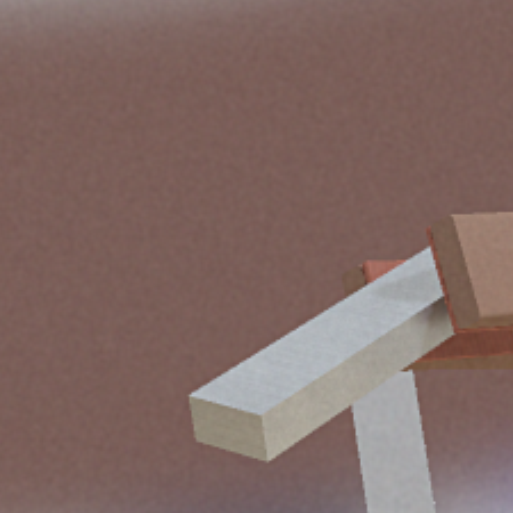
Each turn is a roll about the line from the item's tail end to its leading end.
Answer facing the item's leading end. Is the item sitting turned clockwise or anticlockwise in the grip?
Clockwise
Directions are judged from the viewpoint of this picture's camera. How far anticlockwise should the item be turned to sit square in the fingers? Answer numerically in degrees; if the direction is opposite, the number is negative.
31
